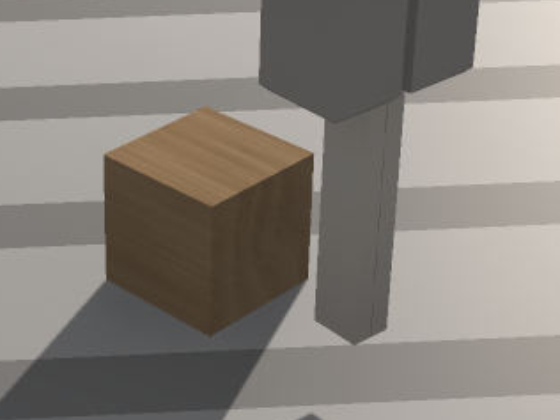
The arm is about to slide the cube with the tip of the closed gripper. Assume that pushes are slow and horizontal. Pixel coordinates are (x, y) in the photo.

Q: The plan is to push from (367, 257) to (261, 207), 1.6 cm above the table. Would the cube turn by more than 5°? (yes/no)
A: yes
